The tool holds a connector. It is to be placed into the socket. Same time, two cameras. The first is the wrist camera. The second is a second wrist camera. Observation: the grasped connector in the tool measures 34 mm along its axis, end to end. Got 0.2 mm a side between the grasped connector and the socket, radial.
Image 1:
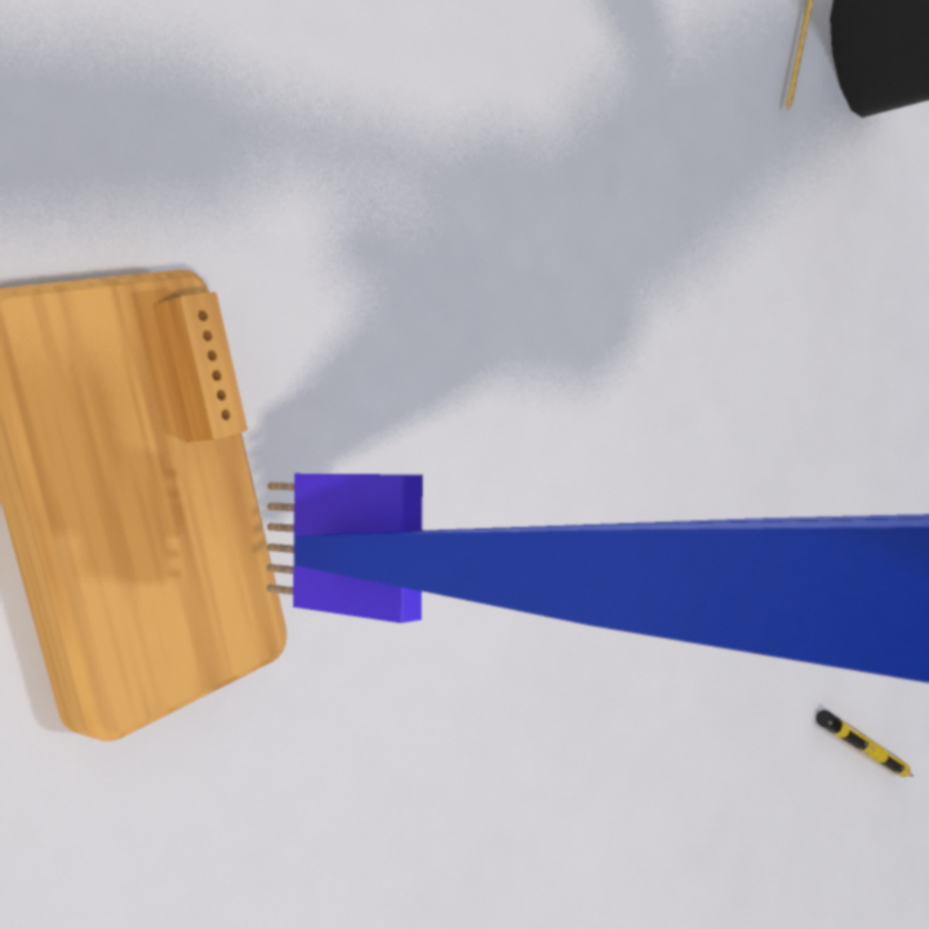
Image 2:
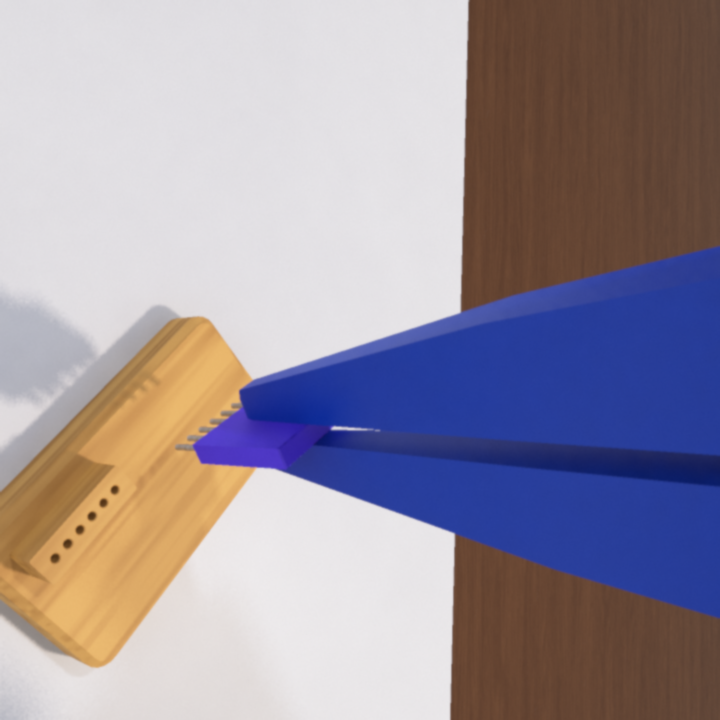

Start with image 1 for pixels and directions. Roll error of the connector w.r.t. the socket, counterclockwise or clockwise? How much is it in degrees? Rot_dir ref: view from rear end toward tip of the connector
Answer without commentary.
clockwise, 15°
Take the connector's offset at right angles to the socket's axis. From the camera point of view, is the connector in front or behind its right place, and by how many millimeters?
Behind, 2.6 mm
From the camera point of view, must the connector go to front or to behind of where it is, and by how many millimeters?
To front, 2.6 mm
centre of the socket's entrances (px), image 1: (215, 365)
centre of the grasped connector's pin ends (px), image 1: (270, 536)
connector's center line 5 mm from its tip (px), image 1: (288, 538)
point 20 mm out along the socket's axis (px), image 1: (287, 352)
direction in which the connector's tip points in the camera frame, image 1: [-0.76, 0.00, 0.65]
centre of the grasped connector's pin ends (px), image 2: (206, 425)
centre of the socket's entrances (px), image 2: (86, 523)
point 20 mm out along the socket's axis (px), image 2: (140, 537)
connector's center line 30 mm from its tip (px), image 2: (303, 427)
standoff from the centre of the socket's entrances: 7.8 mm
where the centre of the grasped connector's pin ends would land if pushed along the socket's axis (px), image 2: (185, 424)
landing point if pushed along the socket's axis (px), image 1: (242, 536)
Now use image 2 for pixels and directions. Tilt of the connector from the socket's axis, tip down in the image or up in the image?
down
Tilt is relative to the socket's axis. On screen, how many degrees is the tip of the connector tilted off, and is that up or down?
2°, down
